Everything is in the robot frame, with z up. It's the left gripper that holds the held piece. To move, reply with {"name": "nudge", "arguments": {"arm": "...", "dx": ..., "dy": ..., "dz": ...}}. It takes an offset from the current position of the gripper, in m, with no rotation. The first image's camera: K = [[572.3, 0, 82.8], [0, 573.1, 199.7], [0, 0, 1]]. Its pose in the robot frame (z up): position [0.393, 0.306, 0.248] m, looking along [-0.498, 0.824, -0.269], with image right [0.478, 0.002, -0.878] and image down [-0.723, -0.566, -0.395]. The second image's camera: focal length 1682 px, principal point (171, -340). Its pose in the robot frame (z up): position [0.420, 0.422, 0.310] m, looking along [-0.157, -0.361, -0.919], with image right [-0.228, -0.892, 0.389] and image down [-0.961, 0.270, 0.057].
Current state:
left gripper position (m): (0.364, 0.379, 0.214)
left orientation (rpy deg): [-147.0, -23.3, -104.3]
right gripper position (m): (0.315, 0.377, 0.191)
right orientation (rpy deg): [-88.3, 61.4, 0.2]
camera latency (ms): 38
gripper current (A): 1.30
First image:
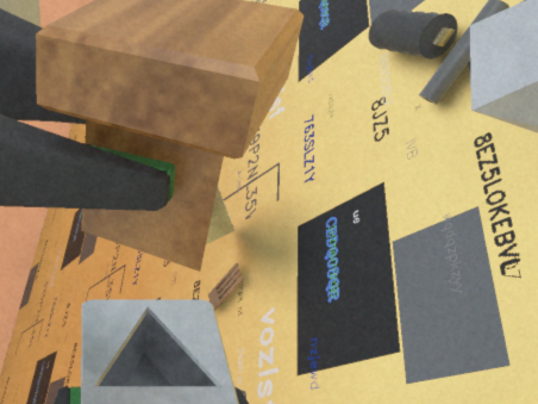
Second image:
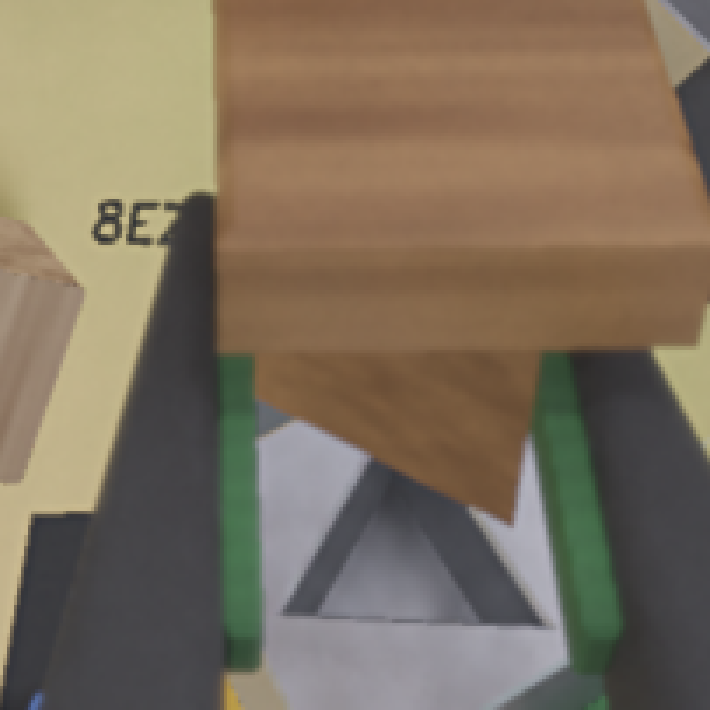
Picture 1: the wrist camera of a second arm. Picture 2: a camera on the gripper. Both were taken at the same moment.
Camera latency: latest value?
38 ms
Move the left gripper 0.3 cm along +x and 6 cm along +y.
{"name": "nudge", "arguments": {"arm": "left", "dx": 0.003, "dy": 0.060, "dz": 0.000}}
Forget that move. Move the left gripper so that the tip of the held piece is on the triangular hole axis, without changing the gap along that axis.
{"name": "nudge", "arguments": {"arm": "left", "dx": 0.001, "dy": -0.003, "dz": -0.002}}
